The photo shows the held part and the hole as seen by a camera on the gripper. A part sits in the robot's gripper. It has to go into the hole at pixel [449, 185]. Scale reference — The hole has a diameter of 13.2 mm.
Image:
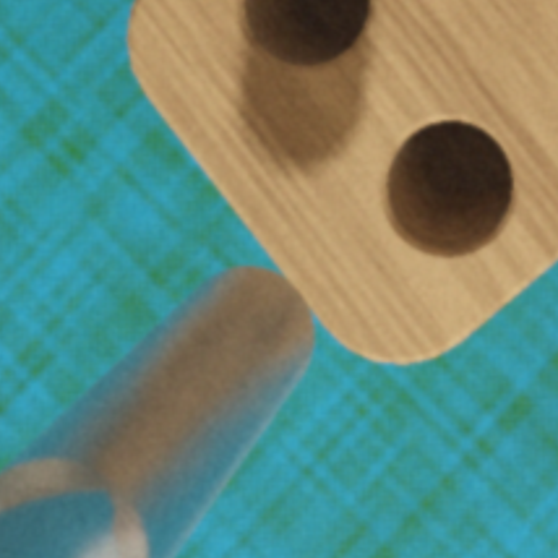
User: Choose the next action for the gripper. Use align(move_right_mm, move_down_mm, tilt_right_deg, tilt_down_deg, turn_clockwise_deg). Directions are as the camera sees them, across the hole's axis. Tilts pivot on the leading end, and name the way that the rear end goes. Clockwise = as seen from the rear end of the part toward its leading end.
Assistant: align(16.9, -10.8, 0, 0, 0)
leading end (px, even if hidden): (249, 333)
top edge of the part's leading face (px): (250, 276)
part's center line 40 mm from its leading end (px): (99, 504)
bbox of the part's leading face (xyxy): [194, 276, 303, 389]
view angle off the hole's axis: 14°
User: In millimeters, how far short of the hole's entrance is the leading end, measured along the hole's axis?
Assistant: Unclear from nearly end-on: about 5 to 24 mm. A look from the side would help.
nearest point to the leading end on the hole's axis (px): (430, 214)
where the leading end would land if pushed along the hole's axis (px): (282, 294)
